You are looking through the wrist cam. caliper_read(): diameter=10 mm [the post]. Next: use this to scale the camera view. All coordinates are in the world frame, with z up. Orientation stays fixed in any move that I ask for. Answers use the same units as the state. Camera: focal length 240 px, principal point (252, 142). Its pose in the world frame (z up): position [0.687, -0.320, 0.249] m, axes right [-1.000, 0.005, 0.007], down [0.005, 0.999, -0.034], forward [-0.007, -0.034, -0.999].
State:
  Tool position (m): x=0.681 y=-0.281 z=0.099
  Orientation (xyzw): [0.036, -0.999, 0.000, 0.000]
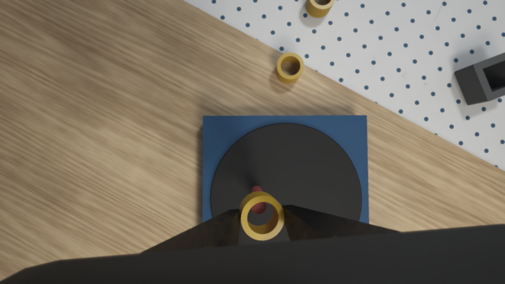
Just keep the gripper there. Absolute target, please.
x=0.681 y=-0.281 z=0.099
